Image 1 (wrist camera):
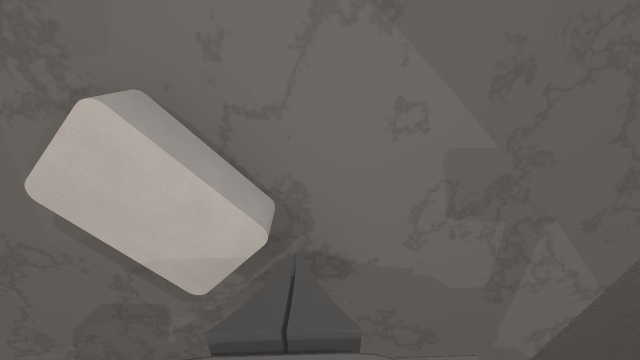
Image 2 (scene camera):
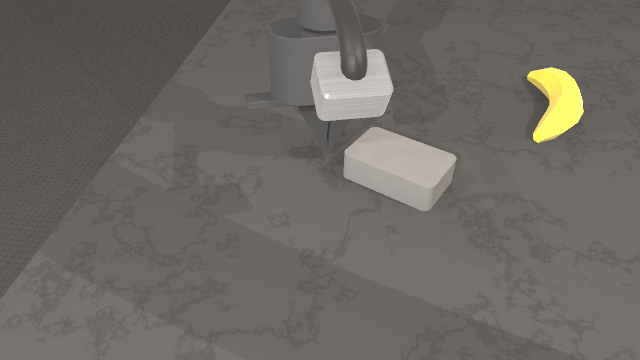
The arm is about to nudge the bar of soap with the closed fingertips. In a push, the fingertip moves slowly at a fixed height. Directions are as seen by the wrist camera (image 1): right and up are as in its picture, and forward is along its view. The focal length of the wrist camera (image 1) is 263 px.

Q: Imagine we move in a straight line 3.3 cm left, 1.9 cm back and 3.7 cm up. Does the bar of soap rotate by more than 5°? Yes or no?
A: Yes

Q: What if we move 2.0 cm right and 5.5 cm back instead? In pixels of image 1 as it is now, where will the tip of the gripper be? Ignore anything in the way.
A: (347, 325)

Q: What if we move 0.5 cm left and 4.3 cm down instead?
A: (286, 350)
